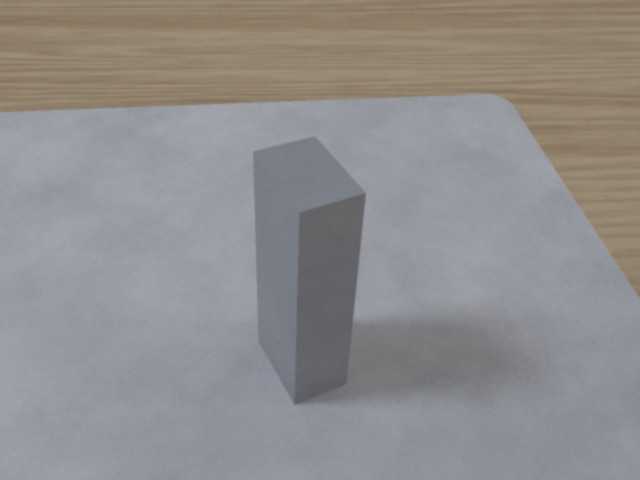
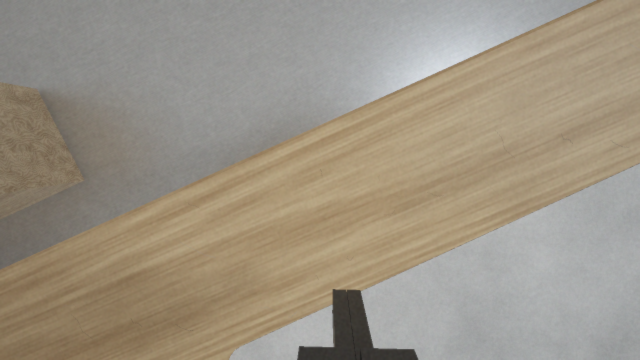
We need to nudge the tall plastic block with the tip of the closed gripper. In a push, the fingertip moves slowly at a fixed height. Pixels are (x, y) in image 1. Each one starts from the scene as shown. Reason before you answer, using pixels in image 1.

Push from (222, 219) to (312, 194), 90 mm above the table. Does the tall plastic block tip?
Center of mass: (304, 278)
The push is 90 mm up, and the edge of the base is 14 mm past the center of mass.
Tipping takes table friction over about 0.2, and most tables have more.
Answer: Yes

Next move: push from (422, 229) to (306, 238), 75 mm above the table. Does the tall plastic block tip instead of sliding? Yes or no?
Center of mass: (304, 278)
The push is 75 mm up, and the edge of the base is 15 mm past the center of mass.
Tipping takes table friction over about 0.2, and most tables have more.
Answer: Yes
